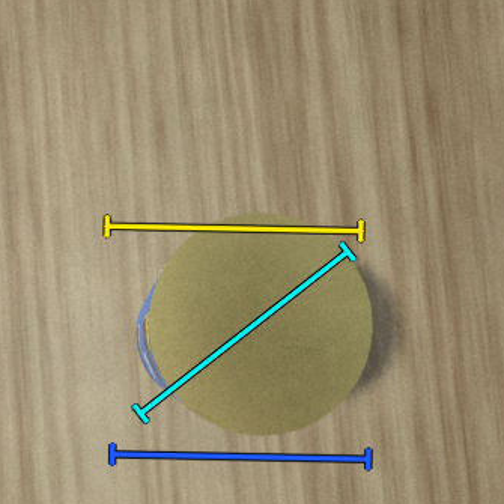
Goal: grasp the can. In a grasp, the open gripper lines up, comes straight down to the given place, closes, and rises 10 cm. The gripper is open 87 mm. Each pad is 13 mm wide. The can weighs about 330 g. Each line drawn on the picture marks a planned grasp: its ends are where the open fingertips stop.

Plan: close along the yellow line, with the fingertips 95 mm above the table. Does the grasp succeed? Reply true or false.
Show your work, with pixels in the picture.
Open fingertips: [107, 226] and [360, 231]
Way in: clear.
The fingers overlap it by 27 mm from their tips.
They meet a corner or a slope.
That's too steep for friction to hold.
Answer: false
